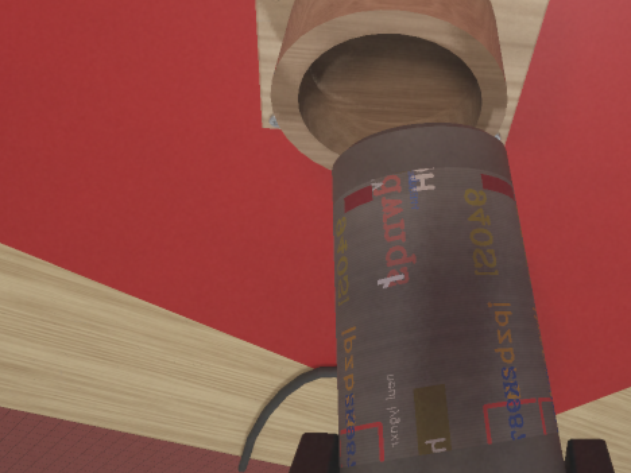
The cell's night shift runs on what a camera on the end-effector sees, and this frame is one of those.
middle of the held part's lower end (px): x=420, y=158
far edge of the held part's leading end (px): x=415, y=187
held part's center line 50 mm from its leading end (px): x=443, y=374
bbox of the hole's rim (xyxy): [298, 33, 481, 166]
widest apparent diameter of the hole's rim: 184 px
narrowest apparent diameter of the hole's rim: 133 px
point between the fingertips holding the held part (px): x=453, y=450
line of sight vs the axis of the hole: 43 degrees
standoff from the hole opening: 14 mm
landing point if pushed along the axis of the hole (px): x=420, y=118
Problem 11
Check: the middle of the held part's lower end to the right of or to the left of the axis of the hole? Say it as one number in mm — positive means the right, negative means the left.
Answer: 8
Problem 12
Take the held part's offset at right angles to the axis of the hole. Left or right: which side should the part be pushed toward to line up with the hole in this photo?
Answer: left
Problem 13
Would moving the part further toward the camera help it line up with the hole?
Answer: Yes
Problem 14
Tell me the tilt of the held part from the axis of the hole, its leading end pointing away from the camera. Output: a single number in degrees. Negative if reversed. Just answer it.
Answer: -18
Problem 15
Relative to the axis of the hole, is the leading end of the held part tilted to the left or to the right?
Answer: left
